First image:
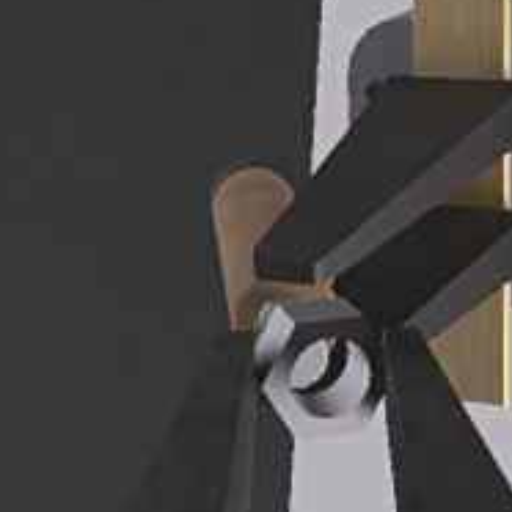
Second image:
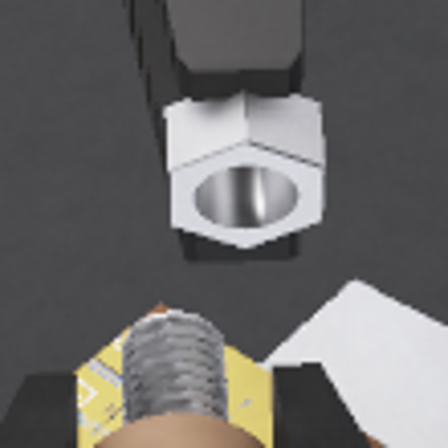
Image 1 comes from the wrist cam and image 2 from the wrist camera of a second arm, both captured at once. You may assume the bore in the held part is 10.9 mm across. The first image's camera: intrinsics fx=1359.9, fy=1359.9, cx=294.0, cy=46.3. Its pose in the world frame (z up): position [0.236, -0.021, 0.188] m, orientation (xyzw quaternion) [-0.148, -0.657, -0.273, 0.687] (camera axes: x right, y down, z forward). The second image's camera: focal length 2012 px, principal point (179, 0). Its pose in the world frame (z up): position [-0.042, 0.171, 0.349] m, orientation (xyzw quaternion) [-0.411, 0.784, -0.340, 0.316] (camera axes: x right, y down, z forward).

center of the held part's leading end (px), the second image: (245, 197)
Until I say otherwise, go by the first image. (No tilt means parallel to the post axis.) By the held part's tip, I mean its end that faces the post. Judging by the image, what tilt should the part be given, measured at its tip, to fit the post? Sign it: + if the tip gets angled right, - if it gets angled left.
10°
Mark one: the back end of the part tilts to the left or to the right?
right
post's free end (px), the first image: (296, 358)
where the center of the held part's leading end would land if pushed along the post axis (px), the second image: (257, 341)
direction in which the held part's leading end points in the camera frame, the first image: [-0.28, -0.12, 0.95]
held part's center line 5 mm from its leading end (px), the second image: (243, 159)
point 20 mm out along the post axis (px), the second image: (167, 201)
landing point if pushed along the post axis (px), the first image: (296, 307)
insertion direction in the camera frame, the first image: [-0.10, -0.15, 0.98]
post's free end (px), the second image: (172, 345)
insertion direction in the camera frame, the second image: [0.03, 0.60, -0.80]
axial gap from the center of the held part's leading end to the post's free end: 20 mm
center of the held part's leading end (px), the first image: (311, 356)
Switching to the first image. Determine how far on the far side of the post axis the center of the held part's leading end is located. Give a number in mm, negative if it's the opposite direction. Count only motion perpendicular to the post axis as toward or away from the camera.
-8
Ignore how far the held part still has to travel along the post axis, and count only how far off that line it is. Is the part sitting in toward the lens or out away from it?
in
